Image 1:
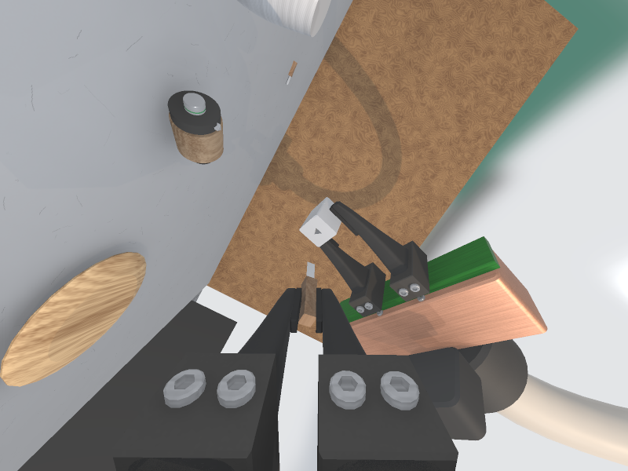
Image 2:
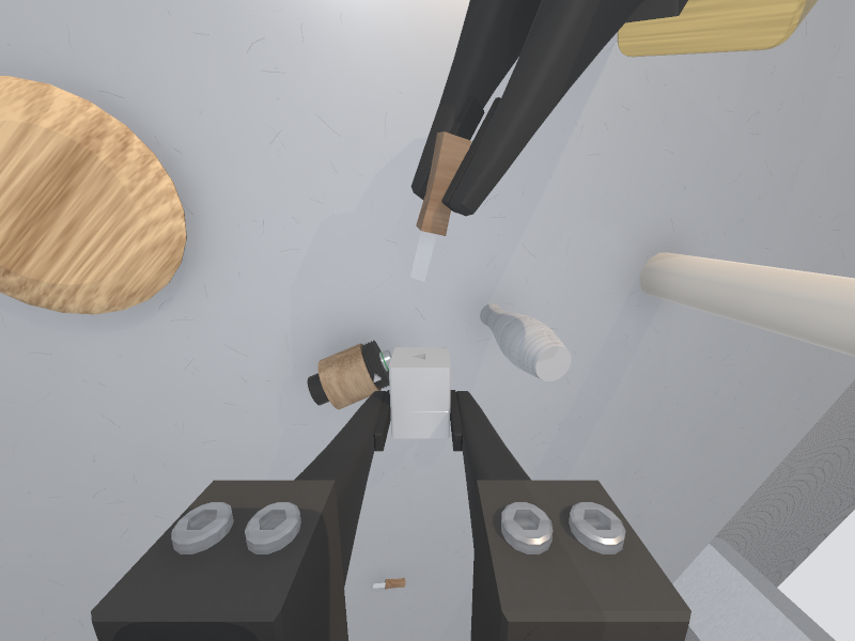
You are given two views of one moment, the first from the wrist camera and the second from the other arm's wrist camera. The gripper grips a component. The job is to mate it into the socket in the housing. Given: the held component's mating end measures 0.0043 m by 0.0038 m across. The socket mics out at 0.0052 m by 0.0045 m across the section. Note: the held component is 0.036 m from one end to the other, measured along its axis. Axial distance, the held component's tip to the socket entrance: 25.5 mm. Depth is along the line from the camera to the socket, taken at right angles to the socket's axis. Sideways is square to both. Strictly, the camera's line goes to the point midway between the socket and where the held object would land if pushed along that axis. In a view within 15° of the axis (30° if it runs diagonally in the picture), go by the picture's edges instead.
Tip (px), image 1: x=310, y=264
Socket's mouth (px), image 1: x=317, y=231
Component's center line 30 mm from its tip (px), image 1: x=307, y=309
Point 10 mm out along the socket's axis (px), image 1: x=312, y=241
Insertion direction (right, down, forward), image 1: [0.30, -0.57, 0.77]
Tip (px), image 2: x=418, y=278
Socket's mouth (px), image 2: x=420, y=356
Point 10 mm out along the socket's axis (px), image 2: x=420, y=326
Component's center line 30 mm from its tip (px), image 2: x=447, y=163
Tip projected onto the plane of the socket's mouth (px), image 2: x=419, y=362
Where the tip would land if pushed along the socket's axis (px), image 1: x=323, y=237
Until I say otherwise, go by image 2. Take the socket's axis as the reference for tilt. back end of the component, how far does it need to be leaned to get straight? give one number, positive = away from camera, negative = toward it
+11°
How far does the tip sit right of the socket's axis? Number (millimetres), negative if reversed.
-0.4
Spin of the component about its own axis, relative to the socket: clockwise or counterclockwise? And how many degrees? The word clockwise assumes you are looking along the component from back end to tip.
Unclear from this view: somewhere between 8 degrees counterclockwise and 41 degrees counterclockwise. A closer look or another angle would help.
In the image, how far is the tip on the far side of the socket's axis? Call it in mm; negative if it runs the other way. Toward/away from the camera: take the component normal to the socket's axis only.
-5.3
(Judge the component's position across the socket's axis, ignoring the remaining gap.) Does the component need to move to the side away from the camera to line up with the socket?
Yes
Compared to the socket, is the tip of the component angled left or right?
Left.
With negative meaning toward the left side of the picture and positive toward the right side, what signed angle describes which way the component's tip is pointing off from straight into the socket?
-14°
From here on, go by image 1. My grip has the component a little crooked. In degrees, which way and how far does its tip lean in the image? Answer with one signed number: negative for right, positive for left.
14°
